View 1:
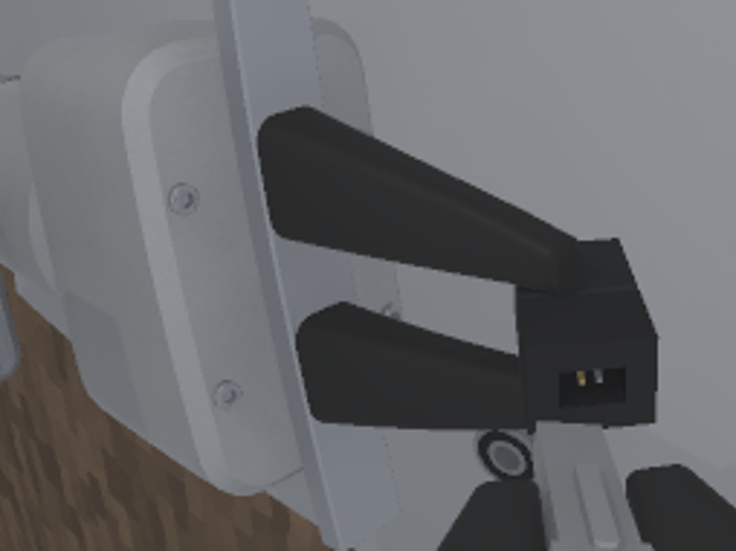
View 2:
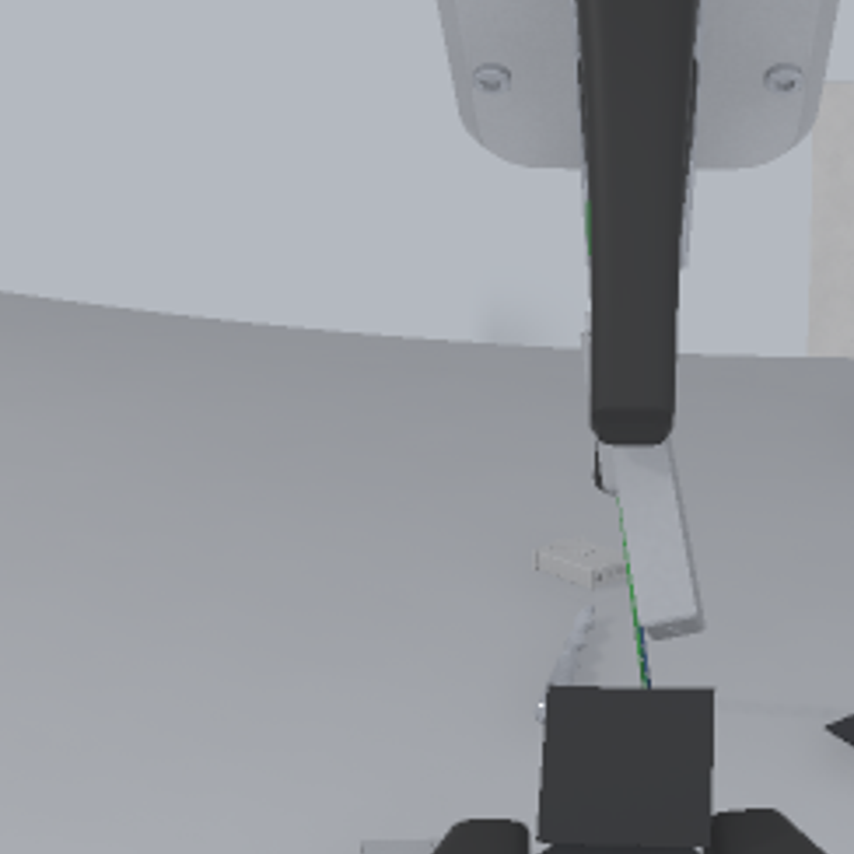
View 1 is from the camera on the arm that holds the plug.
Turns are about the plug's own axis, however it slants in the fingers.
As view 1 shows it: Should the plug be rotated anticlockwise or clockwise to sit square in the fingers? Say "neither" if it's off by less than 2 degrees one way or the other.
anticlockwise

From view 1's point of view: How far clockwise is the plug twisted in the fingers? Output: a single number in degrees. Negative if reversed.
9.9

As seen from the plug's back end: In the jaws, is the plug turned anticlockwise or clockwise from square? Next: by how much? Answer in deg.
clockwise, 9.9 degrees
